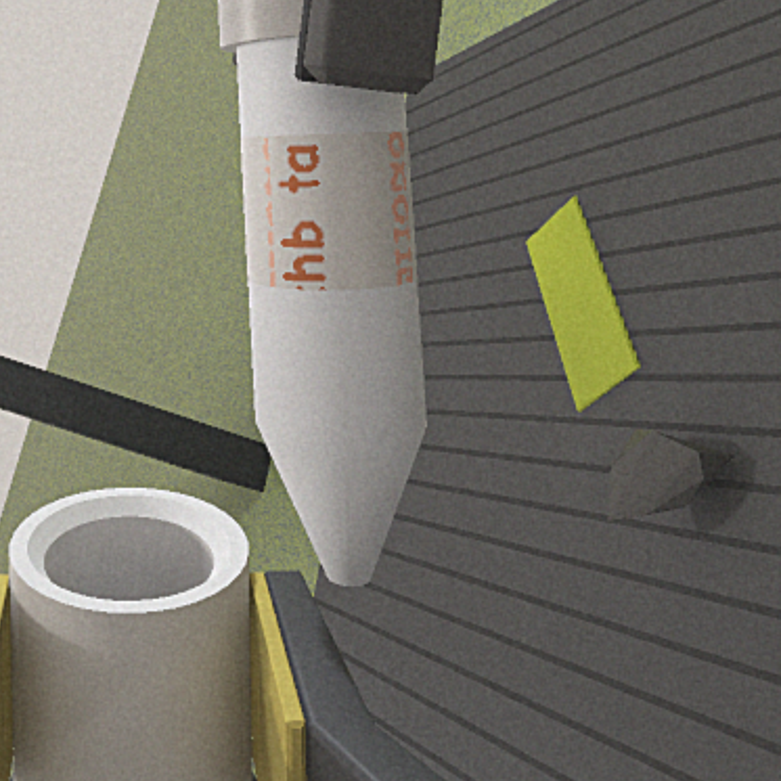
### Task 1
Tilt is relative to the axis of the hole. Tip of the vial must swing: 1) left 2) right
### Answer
1
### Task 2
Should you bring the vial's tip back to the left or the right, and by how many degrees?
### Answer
The left, 2°
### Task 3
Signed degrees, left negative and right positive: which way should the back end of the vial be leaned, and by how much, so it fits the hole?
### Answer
+2°
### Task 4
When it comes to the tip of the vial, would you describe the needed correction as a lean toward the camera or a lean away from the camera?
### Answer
Away
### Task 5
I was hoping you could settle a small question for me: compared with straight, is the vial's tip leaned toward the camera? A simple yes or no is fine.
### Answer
Yes
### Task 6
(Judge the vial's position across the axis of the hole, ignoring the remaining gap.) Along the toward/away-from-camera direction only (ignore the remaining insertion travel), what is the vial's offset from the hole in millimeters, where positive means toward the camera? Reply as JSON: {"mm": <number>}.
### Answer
{"mm": 5.8}
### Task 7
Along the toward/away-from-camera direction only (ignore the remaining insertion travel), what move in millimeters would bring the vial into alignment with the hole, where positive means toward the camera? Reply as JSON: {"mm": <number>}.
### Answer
{"mm": -5.8}
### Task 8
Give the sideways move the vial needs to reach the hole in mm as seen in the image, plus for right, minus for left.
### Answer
-25.1 mm
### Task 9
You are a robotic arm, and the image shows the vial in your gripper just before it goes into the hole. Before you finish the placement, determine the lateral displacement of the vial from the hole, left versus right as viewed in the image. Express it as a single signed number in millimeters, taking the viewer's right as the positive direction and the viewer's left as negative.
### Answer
+25.1 mm
